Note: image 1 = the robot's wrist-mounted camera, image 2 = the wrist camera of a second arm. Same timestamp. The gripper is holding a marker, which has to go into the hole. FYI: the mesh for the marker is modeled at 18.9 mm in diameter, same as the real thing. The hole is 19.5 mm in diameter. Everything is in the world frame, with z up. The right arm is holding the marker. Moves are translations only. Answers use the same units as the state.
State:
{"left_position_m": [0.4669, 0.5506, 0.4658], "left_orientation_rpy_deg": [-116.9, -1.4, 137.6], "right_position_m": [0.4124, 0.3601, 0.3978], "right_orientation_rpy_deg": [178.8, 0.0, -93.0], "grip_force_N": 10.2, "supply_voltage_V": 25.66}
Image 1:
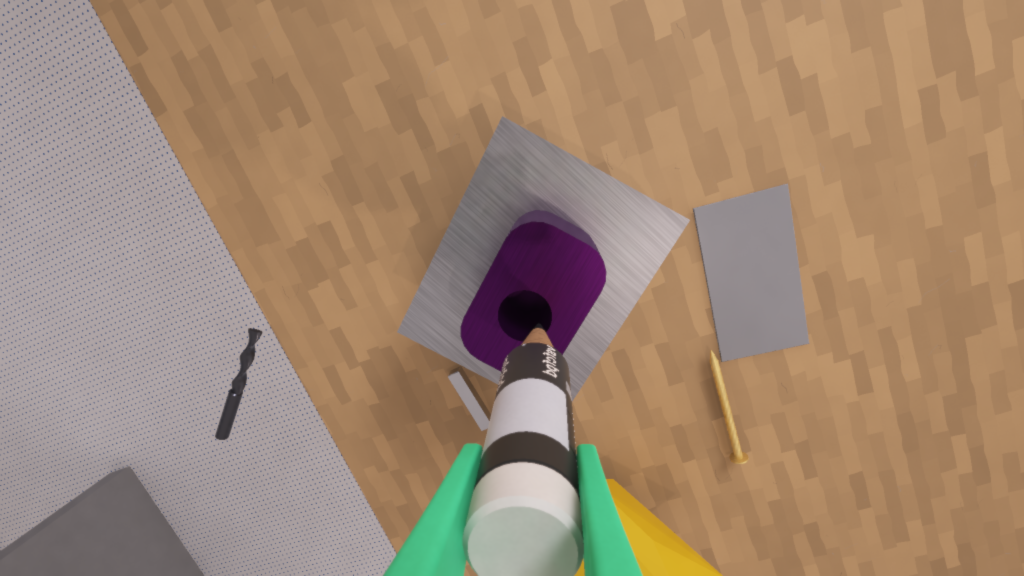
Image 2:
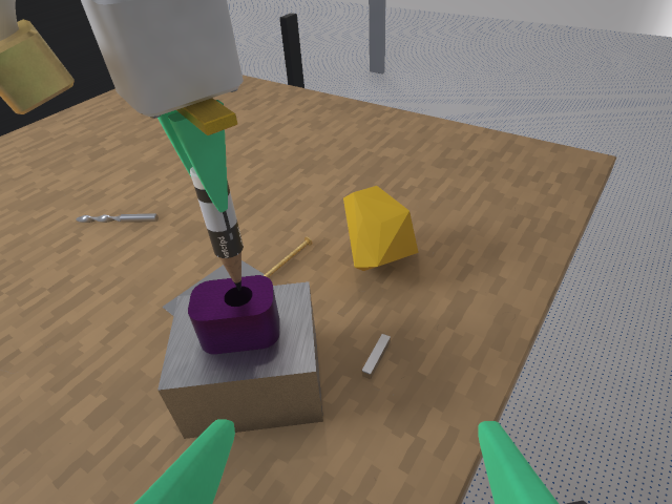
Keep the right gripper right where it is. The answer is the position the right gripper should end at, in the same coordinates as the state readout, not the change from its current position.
[0.4124, 0.3601, 0.3978]
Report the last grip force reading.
10.2 N
